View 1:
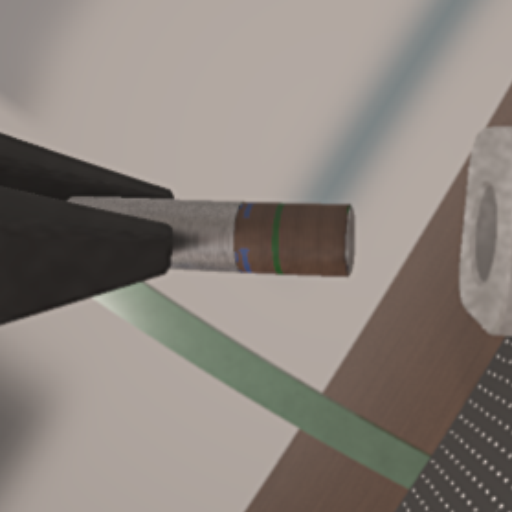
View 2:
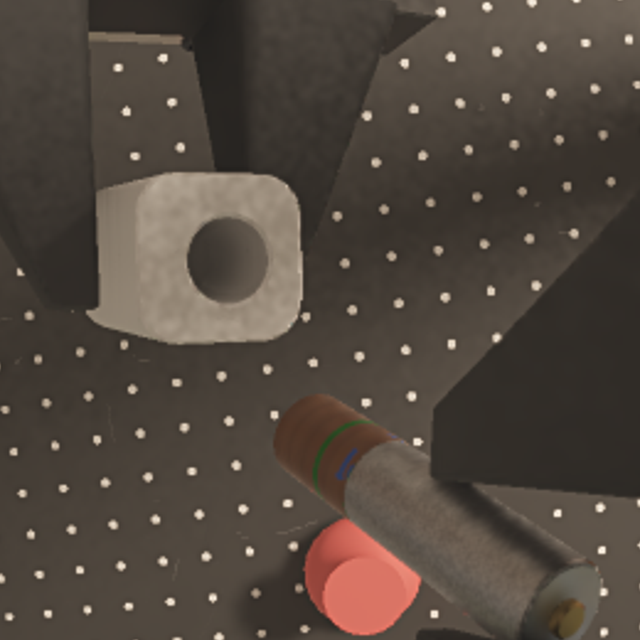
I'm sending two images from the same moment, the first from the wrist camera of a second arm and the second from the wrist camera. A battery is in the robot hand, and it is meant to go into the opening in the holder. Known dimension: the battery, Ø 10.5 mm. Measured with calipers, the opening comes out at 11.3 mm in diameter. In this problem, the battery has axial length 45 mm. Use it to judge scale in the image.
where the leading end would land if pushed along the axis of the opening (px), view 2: (263, 416)
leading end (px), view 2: (310, 434)
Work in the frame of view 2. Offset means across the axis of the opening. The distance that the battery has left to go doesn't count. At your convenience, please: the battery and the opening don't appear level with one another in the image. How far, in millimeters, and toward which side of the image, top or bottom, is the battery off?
Toward the bottom, 19.0 mm
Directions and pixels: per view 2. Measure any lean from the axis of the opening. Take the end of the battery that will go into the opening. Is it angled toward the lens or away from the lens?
Toward the lens
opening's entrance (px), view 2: (229, 260)
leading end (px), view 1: (351, 240)
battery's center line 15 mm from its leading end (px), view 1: (249, 237)
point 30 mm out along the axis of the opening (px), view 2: (345, 264)
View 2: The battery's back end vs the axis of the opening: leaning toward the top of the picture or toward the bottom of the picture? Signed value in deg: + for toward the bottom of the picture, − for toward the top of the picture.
+9
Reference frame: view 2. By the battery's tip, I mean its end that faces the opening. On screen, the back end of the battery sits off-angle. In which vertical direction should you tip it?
Up
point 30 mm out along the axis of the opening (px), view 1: (221, 213)
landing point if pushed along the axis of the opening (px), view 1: (445, 247)
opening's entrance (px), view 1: (482, 233)
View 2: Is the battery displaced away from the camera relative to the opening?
Yes
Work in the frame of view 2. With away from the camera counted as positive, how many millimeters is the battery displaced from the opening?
9.2 mm
